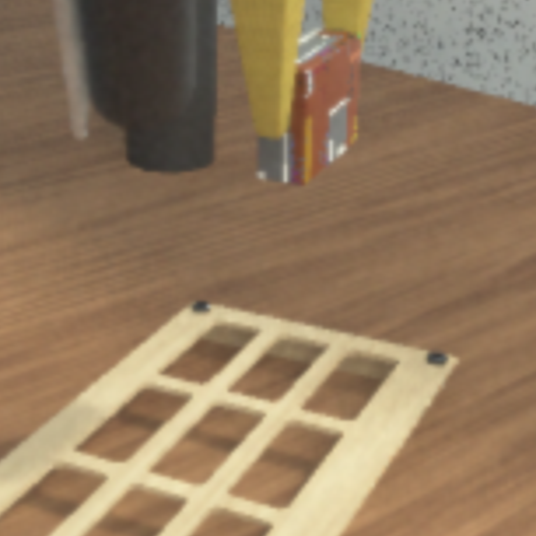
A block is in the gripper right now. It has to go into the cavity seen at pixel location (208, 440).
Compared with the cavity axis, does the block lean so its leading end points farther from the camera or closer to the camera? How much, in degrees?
farther, 2°

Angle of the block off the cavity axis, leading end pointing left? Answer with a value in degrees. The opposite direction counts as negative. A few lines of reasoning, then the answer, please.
Leading end at (308, 159)
30 mm back along its center line: (311, 54)
If it were straight, that would be at (312, 53)
The difference has a component of 1.6 px left
At about 3.7 px/mm, that's 1.6 / 3.7 = 0.4 mm
Its back end leans asin(0.4 / 30) = 1° that way, so its leading end points right
=> -1

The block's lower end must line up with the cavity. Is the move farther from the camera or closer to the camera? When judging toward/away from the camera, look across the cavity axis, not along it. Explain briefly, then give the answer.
Leading end at (308, 159), cavity at (208, 440)
Gap along the axis ≈ 74.2 mm
Pushed straight in, it lands at (298, 388)
Its miss has a component of 54.4 px farther from the camera
Scale that way ≈ 1.68 px/mm
Offset = 54.4 / 1.68 = 32.4 mm
=> closer
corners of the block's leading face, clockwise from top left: (258, 178), (312, 135), (354, 141), (303, 186)
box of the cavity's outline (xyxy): [141, 398, 269, 487]
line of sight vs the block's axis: 70°
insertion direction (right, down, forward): [0.00, 0.89, 0.45]
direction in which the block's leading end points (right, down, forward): [0.02, 0.88, 0.48]
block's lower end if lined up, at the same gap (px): (209, 196)
